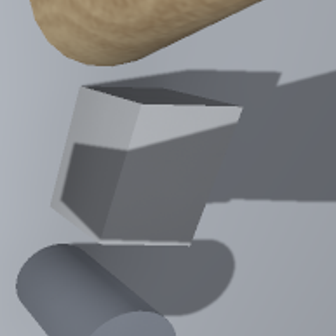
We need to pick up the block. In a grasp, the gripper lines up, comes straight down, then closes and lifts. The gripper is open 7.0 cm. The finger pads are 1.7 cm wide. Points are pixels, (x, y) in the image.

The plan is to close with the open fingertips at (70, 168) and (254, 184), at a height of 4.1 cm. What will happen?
It's held firmly, and lifts cleanly.
